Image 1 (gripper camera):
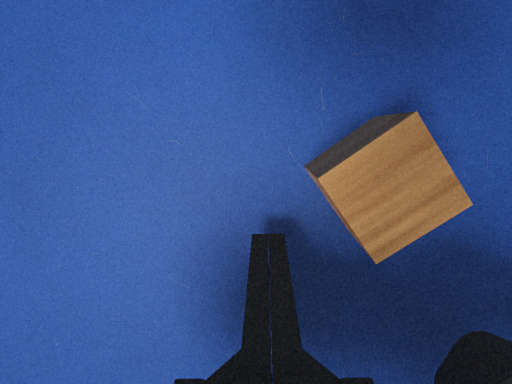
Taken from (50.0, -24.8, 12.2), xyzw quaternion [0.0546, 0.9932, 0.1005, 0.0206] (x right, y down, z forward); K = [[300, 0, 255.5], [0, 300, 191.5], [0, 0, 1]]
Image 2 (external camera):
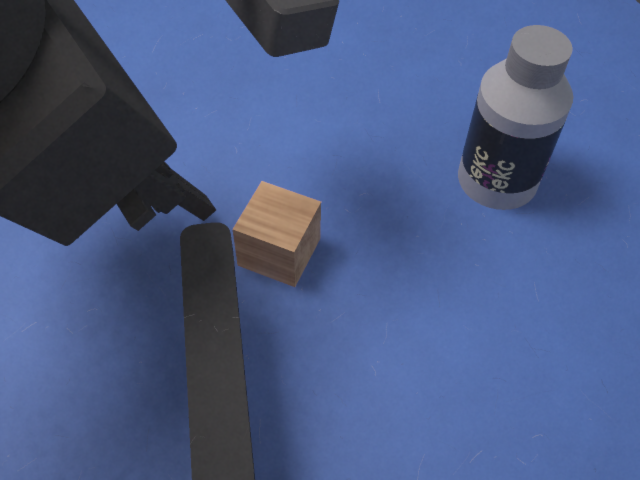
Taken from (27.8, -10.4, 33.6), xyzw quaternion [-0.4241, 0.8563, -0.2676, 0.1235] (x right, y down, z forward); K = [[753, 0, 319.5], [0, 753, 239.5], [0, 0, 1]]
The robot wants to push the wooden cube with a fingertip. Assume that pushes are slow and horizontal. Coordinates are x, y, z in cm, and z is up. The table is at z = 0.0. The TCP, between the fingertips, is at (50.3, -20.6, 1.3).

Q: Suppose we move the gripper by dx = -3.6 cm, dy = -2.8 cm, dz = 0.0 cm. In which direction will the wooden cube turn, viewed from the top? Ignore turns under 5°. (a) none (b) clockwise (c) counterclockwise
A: b

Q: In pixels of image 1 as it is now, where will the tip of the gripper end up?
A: (360, 159)

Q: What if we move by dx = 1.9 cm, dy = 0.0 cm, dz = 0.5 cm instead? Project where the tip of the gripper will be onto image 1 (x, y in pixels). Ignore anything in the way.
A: (218, 251)
